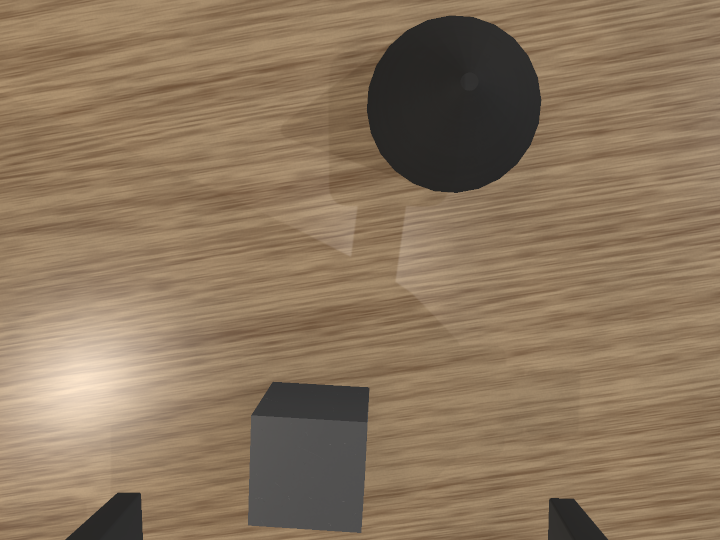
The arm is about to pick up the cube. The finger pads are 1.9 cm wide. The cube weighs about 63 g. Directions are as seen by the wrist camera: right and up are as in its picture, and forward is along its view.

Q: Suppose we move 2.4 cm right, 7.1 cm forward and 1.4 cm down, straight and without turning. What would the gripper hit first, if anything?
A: The cube

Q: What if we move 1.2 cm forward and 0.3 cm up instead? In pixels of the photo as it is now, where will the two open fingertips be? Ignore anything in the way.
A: (158, 498) and (534, 503)

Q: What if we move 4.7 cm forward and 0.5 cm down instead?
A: (194, 482) and (502, 486)

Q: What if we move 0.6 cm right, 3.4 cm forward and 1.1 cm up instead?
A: (200, 446) and (530, 449)

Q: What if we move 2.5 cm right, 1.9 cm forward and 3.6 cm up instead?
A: (255, 374) and (617, 376)
